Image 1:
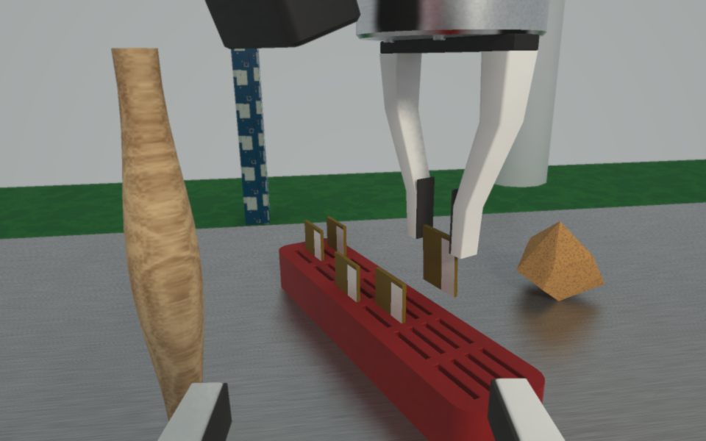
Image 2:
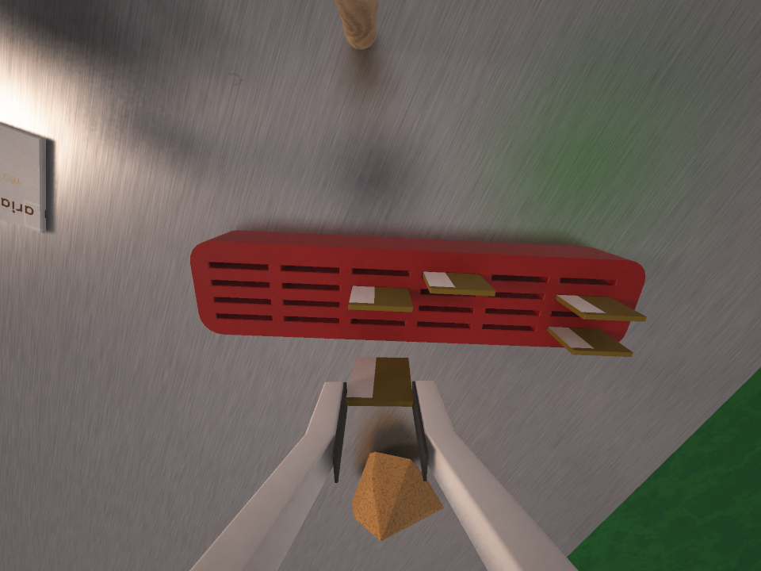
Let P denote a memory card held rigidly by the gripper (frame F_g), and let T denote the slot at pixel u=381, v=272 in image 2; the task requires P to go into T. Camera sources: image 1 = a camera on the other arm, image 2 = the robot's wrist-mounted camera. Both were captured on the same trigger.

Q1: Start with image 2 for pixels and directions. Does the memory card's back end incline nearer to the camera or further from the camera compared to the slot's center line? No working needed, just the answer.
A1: Nearer

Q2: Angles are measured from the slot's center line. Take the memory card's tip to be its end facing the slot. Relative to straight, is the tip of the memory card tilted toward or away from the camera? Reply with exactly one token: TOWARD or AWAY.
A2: AWAY

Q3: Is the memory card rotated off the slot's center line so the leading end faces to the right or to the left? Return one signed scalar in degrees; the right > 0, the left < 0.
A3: 2

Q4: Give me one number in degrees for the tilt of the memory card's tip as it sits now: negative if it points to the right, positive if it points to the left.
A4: -2°

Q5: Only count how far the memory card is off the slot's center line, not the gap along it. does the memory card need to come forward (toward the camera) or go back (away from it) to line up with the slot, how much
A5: forward, 39.8 mm

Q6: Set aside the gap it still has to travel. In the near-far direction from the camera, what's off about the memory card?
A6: It's too far from the camera.

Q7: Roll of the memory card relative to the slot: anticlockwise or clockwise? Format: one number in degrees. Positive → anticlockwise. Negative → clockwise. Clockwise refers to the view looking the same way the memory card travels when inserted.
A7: 3
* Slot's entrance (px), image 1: (376, 315)
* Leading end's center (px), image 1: (439, 287)
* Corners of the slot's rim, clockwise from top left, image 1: (361, 305), (365, 304), (392, 325), (387, 327)
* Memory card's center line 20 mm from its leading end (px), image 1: (439, 253)
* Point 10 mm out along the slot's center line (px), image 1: (376, 296)
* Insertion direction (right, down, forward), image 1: [0.01, 0.95, 0.31]
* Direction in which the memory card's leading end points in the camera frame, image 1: [0.06, 0.92, 0.39]
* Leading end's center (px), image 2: (381, 359)
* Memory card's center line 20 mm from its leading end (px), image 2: (380, 384)
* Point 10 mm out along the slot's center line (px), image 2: (381, 280)
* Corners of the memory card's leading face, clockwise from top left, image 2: (355, 356), (408, 357), (408, 361), (355, 361)
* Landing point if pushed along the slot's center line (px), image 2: (381, 354)
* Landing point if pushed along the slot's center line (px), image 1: (439, 295)
